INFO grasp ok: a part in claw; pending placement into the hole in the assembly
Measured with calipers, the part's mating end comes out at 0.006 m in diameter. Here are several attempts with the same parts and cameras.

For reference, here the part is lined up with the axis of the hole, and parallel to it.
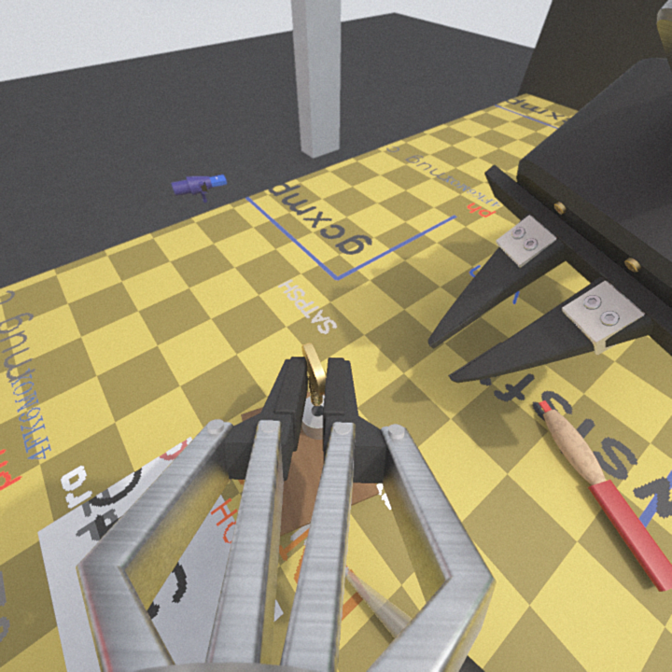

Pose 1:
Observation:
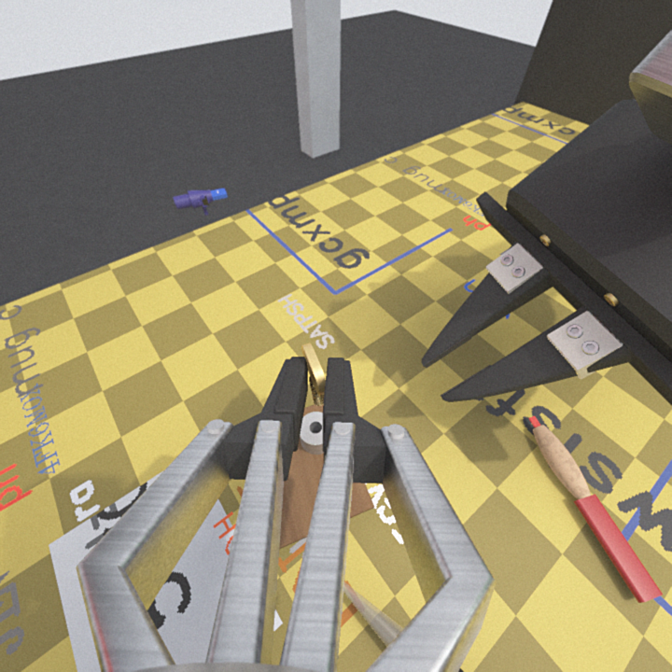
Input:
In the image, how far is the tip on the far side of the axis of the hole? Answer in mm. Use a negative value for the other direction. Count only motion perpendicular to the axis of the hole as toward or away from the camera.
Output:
4
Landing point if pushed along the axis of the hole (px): [320, 420]

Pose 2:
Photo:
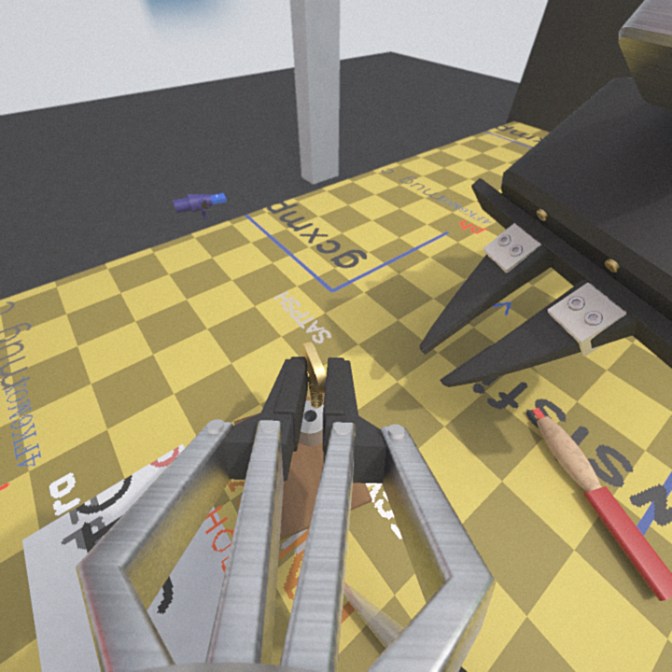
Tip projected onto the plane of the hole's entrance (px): [317, 415]

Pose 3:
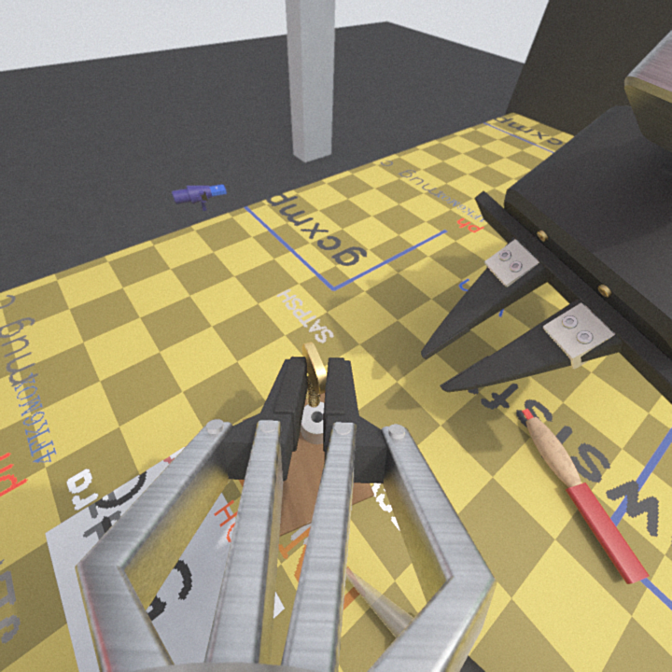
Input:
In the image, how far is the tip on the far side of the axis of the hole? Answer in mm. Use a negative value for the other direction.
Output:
-3
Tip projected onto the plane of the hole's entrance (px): [314, 421]
